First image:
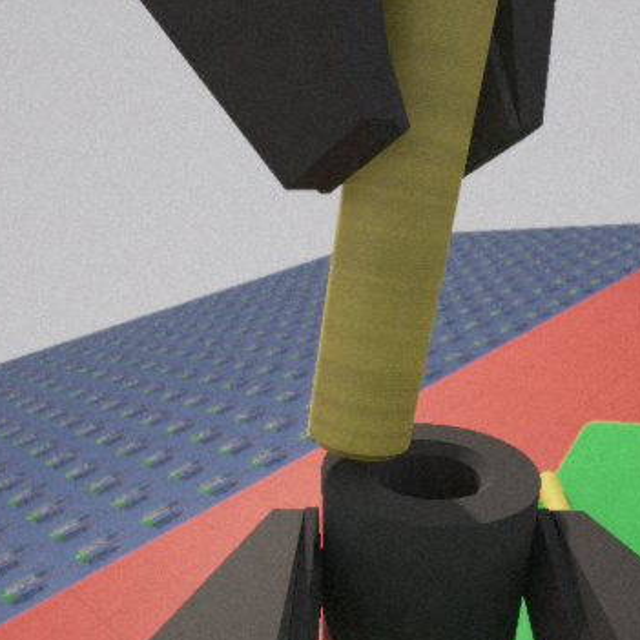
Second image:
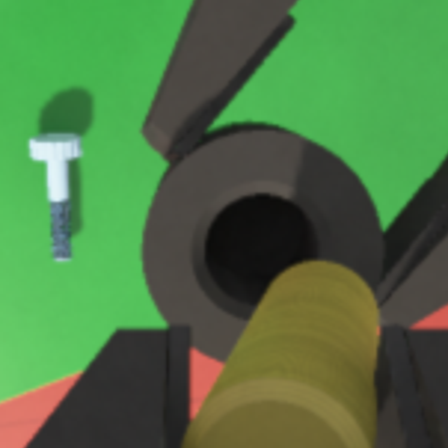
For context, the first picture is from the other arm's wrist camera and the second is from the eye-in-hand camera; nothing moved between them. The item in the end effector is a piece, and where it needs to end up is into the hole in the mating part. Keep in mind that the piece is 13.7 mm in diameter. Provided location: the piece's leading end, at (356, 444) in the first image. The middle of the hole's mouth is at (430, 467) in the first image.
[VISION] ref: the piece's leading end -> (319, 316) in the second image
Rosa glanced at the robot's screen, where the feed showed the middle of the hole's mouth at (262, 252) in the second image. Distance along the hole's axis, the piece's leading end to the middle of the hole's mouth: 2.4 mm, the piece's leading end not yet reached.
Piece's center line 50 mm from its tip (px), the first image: (430, 15)
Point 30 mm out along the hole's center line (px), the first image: (448, 233)
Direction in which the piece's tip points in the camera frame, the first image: [-0.16, 0.93, 0.34]
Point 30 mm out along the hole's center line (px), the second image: (282, 302)
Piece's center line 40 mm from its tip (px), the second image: (291, 416)
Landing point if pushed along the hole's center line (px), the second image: (317, 312)
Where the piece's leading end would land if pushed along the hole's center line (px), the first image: (356, 460)
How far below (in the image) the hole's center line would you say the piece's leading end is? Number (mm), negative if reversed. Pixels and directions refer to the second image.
7
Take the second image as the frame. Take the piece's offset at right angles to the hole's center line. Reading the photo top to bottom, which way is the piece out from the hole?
Toward the bottom
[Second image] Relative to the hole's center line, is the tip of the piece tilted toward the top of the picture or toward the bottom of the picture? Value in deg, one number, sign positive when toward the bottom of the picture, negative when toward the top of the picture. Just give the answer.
0
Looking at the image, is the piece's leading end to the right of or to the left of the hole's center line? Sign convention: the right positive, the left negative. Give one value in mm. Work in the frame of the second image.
7
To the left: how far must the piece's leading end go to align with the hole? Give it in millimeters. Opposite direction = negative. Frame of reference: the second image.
7
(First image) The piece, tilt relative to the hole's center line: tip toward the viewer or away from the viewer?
Toward
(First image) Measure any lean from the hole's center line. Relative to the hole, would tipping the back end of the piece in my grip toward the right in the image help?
No
